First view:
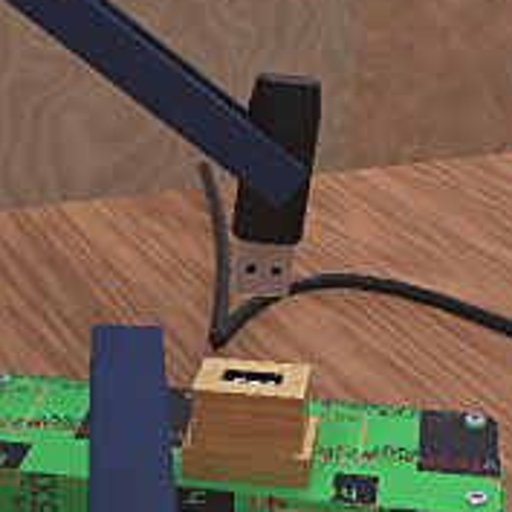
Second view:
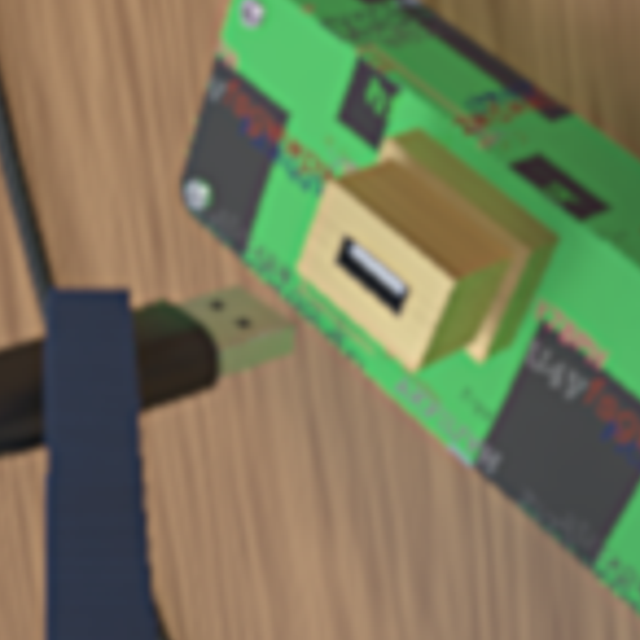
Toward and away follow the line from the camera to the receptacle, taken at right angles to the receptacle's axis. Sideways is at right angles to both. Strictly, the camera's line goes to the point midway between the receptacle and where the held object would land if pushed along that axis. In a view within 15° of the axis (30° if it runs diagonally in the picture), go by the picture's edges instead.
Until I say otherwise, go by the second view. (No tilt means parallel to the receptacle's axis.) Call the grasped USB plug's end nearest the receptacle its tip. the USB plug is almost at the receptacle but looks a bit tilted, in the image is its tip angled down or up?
its tip is angled down.

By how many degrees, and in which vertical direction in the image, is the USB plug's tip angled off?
3° down

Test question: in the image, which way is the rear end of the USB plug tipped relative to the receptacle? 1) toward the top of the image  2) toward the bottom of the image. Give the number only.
1

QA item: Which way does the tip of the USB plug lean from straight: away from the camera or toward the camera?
The tip leans 6° toward the camera.

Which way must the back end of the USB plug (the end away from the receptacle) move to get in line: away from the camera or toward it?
Toward it

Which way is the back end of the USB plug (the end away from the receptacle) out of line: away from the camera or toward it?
Away from the camera

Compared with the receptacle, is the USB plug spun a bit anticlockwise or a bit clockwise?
anticlockwise

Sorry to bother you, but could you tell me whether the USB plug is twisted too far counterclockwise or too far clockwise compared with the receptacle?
Counterclockwise
